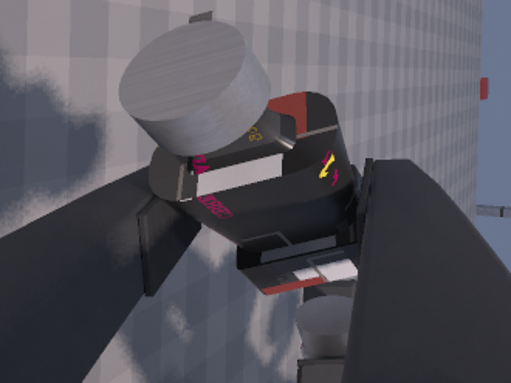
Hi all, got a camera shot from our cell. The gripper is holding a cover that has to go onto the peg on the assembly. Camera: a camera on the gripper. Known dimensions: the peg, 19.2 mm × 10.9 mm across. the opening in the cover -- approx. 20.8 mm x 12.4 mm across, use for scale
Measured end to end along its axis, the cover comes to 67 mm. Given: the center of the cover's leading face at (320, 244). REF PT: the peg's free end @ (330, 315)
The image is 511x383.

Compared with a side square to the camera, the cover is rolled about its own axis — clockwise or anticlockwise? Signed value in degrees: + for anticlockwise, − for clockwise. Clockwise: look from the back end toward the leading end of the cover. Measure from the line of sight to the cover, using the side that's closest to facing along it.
-31
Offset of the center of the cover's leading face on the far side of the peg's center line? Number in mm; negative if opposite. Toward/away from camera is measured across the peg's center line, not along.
4.6
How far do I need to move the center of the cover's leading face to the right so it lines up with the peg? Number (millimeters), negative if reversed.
-1.3
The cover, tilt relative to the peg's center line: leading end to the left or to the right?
Right
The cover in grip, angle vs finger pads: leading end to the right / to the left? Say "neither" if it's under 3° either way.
Right
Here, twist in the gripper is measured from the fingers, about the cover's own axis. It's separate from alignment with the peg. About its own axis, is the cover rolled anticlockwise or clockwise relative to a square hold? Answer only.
Anticlockwise
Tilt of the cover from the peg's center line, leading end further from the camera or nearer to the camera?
Nearer
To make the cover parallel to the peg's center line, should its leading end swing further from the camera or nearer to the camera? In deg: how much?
4° further
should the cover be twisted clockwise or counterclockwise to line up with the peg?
clockwise
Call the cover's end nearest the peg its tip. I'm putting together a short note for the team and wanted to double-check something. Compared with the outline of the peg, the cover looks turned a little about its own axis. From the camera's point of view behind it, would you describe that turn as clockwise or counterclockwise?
Counterclockwise
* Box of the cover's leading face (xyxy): [262, 193, 381, 297]
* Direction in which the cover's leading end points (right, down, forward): [0.26, 0.61, 0.75]
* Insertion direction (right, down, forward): [0.01, 0.63, 0.78]
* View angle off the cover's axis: 34°
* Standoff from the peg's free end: 31.3 mm
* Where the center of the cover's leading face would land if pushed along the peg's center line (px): (331, 297)
